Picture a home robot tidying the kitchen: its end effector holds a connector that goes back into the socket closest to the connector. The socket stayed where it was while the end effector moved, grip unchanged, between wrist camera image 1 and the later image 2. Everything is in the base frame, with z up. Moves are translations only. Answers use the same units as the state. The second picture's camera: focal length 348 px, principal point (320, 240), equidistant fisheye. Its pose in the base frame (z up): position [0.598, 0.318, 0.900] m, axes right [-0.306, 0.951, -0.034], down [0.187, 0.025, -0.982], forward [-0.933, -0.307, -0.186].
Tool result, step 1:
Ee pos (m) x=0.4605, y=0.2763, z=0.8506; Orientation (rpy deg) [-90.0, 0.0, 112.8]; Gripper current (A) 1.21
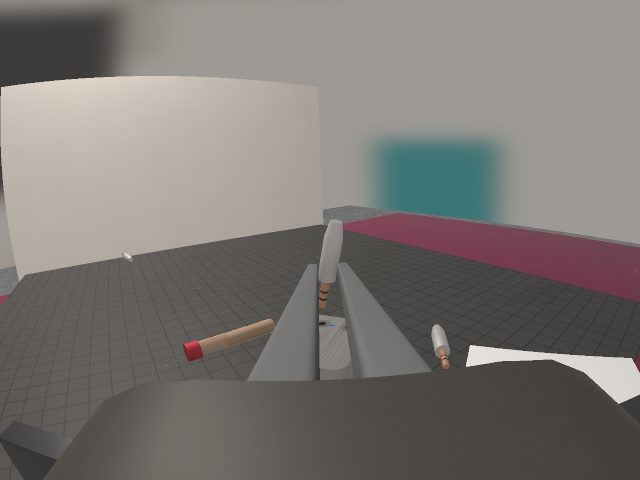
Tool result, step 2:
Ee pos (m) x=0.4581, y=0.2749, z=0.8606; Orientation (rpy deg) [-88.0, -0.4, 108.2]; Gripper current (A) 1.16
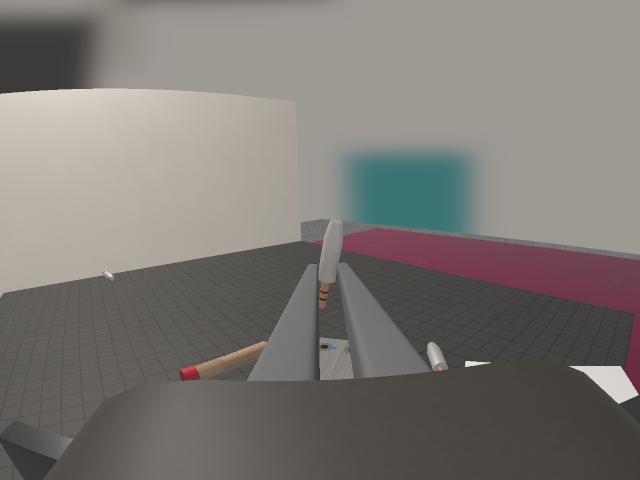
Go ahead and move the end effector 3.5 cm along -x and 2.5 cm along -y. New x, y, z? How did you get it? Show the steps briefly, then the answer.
Now at x=0.4581, y=0.2749, z=0.8606
Move by x=-0.0350, y=-0.0250, z=0.0000
x: 0.4581 - 0.0350 = 0.4231
y: 0.2749 - 0.0250 = 0.2499
z: 0.8606 + 0.0000 = 0.8606
So: x=0.4231, y=0.2499, z=0.8606
